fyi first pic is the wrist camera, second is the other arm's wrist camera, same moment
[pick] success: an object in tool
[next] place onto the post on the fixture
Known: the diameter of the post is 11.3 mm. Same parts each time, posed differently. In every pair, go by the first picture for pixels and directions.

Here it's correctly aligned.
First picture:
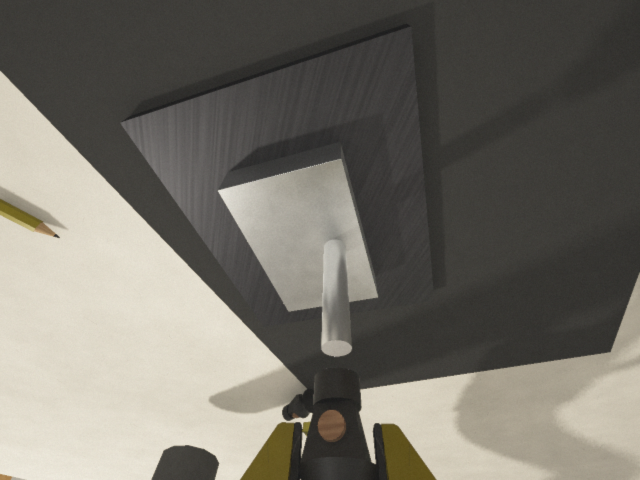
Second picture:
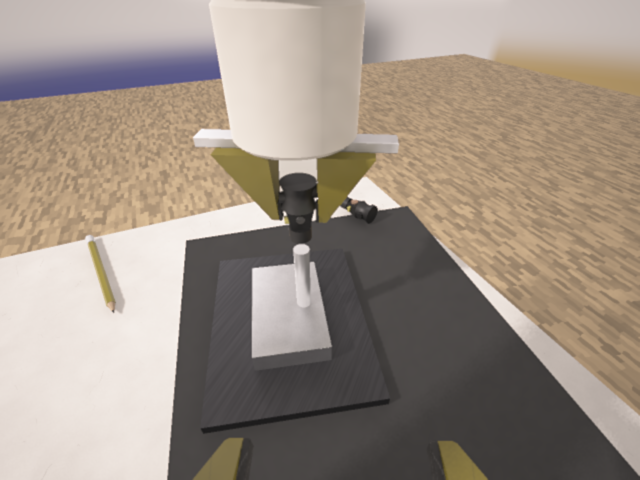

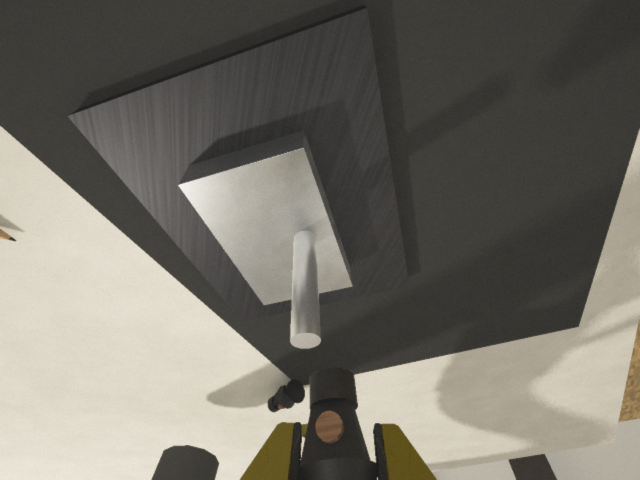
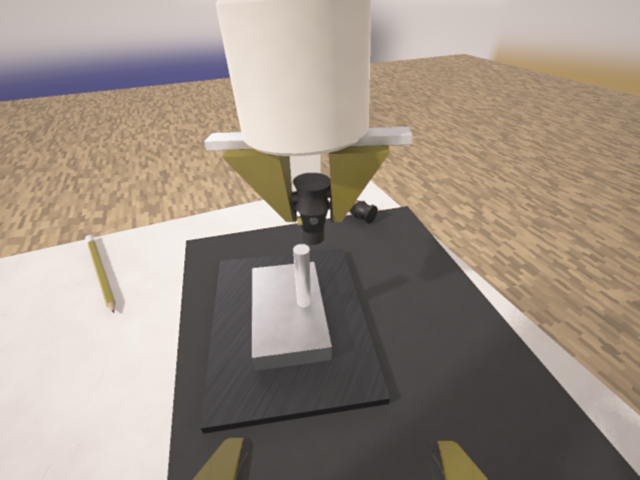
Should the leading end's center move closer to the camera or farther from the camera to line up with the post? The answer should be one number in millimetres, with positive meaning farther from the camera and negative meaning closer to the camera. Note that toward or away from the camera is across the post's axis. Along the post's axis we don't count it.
-2
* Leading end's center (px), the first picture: (331, 377)
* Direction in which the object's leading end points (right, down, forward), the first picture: [-0.04, -0.67, 0.74]
